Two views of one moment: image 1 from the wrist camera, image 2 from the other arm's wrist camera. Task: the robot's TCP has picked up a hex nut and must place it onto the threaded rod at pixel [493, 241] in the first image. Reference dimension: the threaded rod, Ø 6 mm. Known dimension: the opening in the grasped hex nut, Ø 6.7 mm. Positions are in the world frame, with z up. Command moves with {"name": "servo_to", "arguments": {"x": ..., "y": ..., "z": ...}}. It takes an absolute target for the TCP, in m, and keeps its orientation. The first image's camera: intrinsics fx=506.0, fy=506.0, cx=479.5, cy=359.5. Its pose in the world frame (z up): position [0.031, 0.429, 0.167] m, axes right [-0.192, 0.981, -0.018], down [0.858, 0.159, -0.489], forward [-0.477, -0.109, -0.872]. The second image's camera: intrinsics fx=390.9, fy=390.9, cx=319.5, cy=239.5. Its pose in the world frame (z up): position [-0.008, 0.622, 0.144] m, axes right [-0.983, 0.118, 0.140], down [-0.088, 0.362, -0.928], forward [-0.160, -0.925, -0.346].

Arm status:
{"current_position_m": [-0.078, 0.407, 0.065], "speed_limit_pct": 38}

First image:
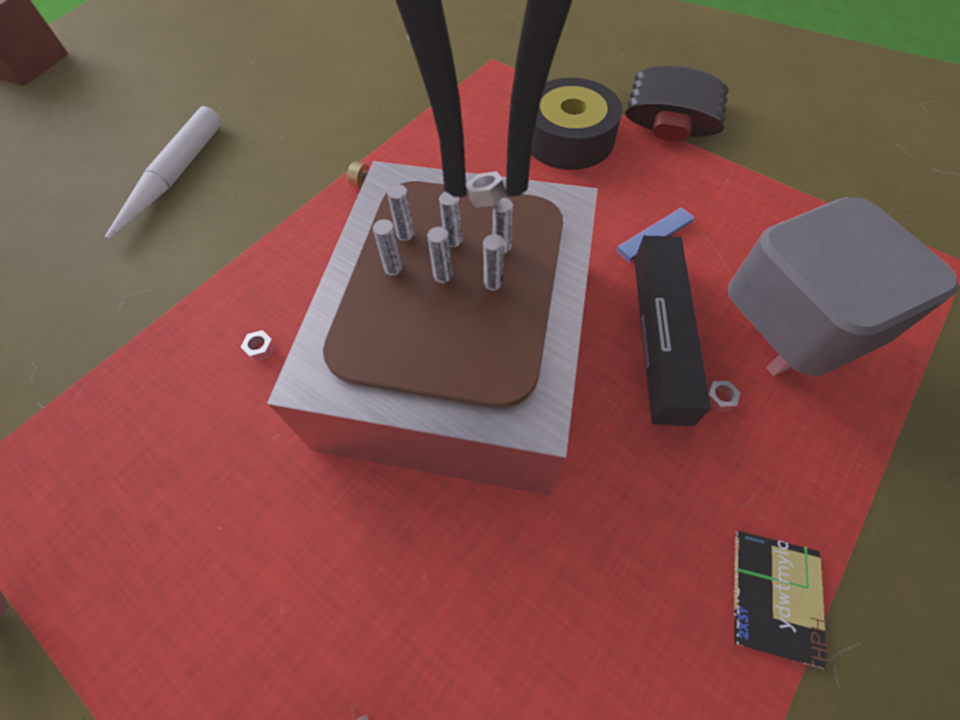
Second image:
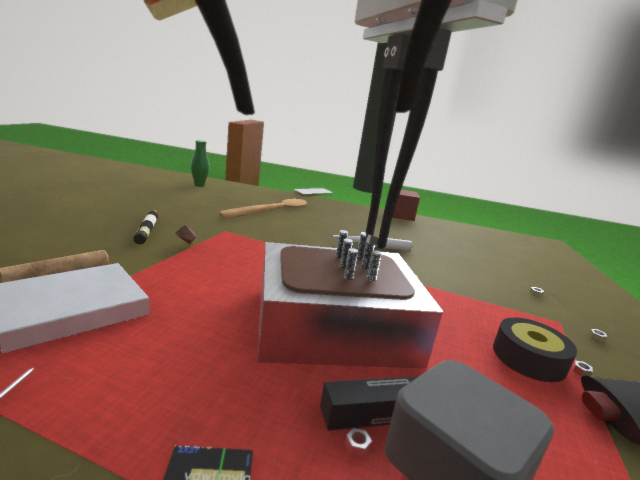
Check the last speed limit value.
38%

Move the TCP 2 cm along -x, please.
{"name": "servo_to", "arguments": {"x": -0.098, "y": 0.407, "z": 0.065}}

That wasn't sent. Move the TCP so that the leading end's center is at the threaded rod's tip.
{"name": "servo_to", "arguments": {"x": -0.064, "y": 0.411, "z": 0.062}}
